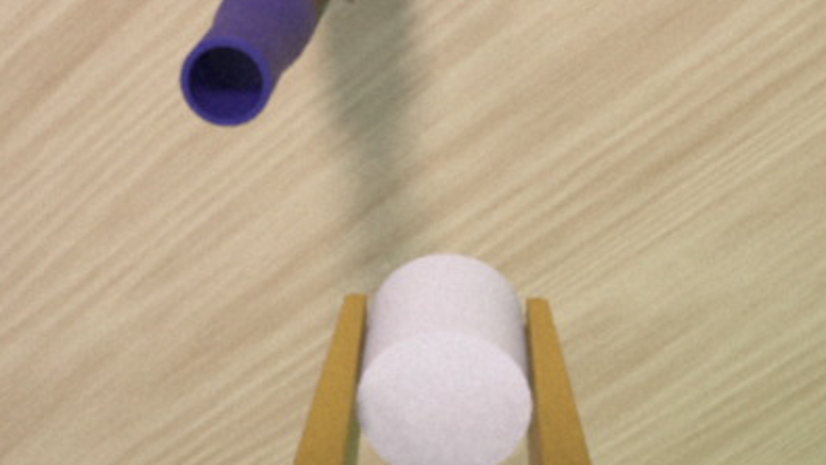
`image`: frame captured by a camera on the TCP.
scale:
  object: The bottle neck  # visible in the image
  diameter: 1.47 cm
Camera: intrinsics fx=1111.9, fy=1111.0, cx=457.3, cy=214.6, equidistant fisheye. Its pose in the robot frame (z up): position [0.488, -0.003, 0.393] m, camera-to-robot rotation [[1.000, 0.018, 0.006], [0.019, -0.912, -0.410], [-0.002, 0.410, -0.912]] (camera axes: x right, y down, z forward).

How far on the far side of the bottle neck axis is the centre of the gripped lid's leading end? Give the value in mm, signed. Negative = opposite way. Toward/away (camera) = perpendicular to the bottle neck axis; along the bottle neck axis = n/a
11
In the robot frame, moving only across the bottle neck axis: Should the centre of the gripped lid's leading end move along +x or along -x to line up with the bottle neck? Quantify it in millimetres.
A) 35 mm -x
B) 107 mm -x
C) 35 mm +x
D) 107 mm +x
A
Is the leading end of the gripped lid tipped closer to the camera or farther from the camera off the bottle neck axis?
farther
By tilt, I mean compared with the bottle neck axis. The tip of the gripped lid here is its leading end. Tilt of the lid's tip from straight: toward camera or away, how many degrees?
Away, 1.8°
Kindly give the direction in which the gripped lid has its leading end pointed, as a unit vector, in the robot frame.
[0.01, -0.04, -1.00]
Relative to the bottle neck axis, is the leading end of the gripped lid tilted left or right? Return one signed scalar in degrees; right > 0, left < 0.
0.9
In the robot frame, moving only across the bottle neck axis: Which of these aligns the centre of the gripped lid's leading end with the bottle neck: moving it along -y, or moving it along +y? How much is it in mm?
+y, 22 mm
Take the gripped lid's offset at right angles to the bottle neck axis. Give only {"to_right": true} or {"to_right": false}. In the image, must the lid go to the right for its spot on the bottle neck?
{"to_right": false}
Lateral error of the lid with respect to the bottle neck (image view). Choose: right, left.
Right
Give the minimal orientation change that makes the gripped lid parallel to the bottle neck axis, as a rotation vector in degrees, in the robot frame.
[2, 0, 0]
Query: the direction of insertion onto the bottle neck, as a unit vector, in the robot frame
[0.00, 0.00, -1.00]
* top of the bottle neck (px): (225, 83)
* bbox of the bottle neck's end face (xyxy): [179, 37, 271, 127]
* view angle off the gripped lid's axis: 27.8°
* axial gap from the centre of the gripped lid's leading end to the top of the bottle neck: 34 mm
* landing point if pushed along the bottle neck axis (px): (448, 215)
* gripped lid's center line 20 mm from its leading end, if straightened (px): (444, 407)
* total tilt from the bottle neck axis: 2.0°
